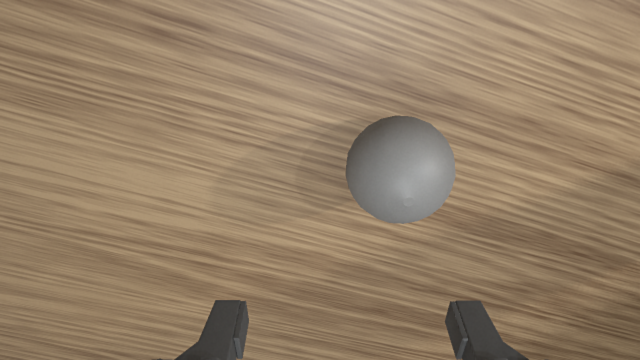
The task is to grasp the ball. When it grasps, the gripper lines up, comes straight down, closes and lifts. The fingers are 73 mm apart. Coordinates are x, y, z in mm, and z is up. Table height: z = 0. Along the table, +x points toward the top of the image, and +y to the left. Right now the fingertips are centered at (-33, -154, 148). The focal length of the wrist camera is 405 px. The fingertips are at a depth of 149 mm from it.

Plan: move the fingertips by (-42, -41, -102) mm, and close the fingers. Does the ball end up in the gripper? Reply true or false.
false

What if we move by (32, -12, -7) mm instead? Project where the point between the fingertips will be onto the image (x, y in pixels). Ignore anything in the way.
(385, 231)

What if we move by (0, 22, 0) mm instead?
(287, 310)

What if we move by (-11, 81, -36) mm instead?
(165, 261)

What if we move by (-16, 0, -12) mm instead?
(344, 312)

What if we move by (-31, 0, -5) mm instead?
(343, 349)
